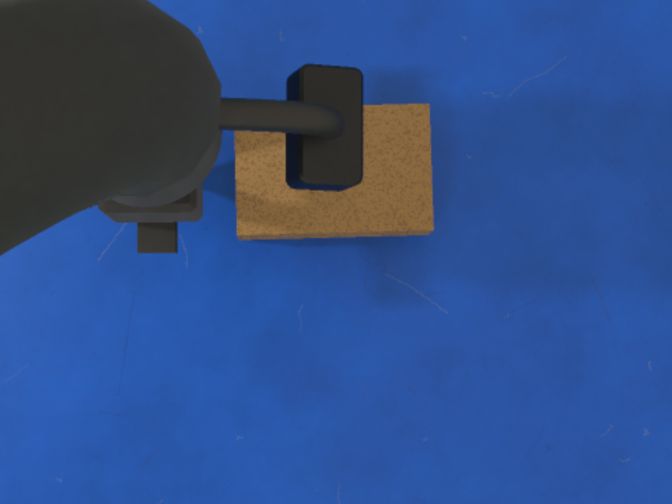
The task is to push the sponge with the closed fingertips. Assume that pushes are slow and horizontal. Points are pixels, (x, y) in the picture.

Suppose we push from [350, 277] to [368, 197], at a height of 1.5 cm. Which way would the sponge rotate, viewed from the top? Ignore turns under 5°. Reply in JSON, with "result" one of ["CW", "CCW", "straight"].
{"result": "CCW"}
